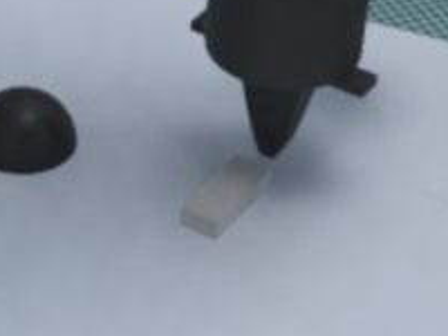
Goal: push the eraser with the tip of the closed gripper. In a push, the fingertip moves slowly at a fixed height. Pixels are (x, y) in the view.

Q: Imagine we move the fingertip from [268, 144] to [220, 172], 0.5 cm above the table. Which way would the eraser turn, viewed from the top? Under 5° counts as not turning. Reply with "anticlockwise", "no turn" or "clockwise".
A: anticlockwise
